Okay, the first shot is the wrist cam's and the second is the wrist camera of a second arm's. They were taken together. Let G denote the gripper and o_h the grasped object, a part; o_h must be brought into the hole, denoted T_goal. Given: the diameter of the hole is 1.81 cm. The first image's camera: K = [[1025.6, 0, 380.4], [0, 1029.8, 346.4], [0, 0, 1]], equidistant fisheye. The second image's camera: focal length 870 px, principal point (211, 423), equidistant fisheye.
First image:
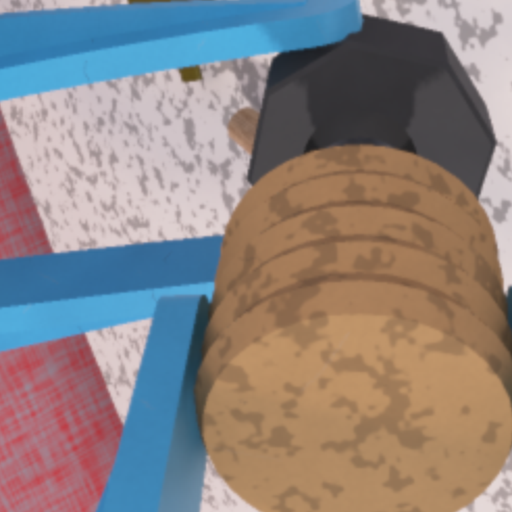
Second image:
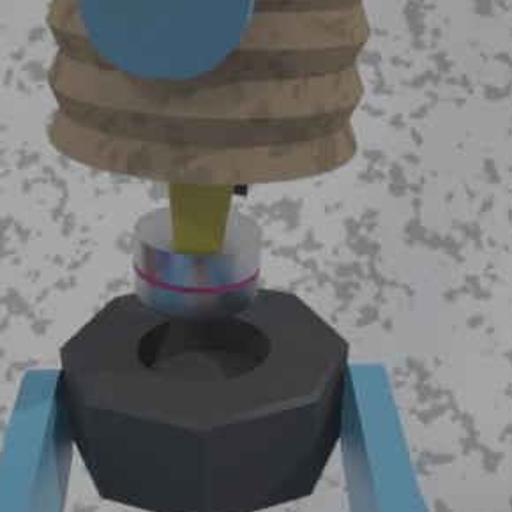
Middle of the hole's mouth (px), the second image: (203, 346)
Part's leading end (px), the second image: (195, 291)

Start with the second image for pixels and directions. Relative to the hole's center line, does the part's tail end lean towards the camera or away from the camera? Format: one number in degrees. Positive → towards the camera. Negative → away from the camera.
1
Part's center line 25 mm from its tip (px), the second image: (204, 106)
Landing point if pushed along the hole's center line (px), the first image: (360, 158)
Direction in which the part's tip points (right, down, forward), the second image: [-0.05, 0.80, 0.59]

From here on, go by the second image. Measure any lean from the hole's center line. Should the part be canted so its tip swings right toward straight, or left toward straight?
Right

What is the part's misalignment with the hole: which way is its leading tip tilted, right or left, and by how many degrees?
Left, 4 degrees
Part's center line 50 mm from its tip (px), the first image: (358, 414)

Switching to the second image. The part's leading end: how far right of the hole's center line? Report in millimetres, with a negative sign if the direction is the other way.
-0.8
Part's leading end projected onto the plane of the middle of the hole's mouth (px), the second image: (197, 345)
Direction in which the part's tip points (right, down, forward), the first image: [-0.01, -0.64, 0.77]
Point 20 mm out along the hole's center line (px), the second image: (199, 208)
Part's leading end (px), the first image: (360, 182)
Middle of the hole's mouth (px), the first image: (360, 163)
